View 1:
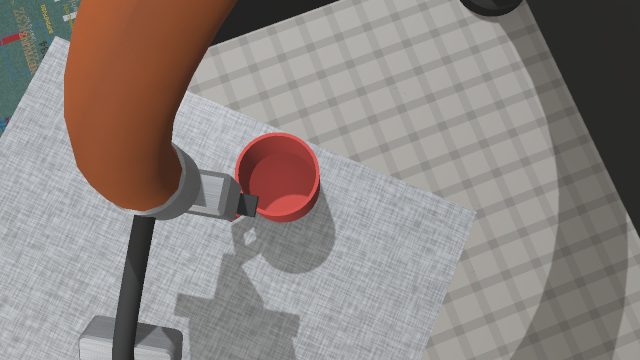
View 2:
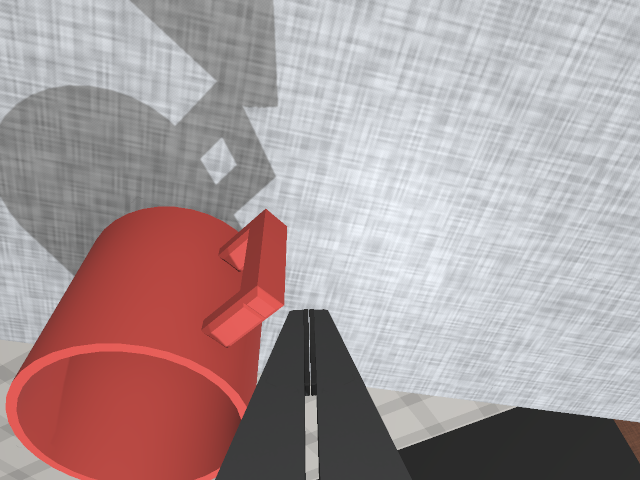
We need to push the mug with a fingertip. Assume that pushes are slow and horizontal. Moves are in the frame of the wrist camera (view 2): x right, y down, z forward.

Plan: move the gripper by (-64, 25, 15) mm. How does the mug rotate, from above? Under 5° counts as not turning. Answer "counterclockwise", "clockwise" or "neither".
counterclockwise

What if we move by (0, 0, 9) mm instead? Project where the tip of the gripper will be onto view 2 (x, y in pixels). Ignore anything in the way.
(309, 310)

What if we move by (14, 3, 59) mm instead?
(343, 300)

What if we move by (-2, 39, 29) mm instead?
(304, 403)

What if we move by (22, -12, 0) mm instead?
(375, 276)

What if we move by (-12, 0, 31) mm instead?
(280, 302)

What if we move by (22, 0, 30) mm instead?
(367, 302)
